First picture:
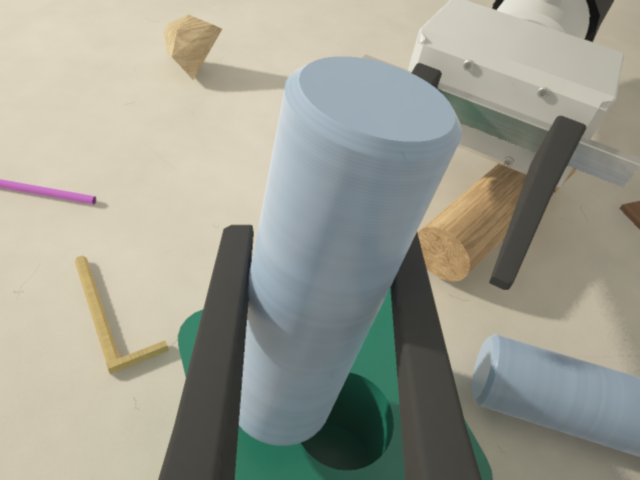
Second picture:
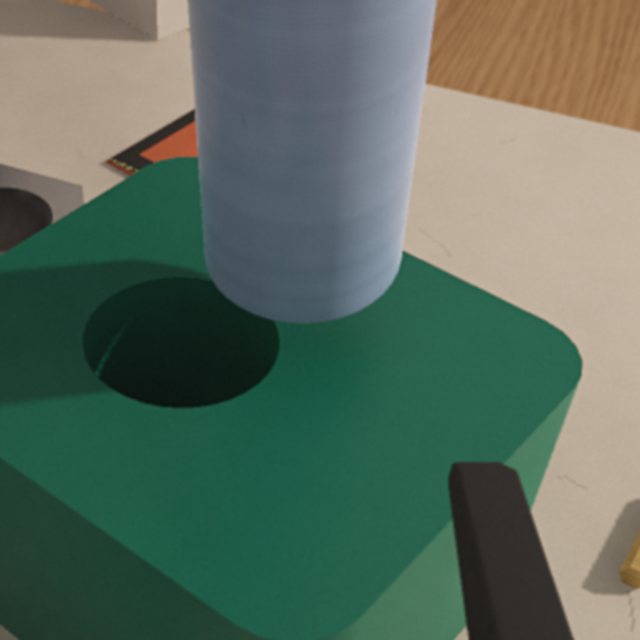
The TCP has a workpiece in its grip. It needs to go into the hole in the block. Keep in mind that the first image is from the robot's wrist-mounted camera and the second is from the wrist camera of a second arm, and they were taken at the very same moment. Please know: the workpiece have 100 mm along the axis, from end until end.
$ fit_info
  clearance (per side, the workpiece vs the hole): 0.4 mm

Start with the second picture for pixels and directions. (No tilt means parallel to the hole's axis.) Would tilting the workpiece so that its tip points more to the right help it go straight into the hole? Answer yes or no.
no

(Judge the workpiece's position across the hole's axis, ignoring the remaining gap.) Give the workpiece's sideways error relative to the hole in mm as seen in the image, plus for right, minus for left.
+18.3 mm

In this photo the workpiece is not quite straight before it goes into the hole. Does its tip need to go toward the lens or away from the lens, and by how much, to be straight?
Toward the lens, 8°

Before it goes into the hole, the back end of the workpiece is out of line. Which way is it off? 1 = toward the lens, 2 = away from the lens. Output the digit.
1

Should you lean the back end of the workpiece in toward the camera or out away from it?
away

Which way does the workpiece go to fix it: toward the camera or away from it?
Toward the camera, 9.5 mm.

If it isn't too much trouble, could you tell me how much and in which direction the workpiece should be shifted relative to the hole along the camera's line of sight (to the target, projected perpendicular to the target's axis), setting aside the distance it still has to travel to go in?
9.5 mm toward the camera
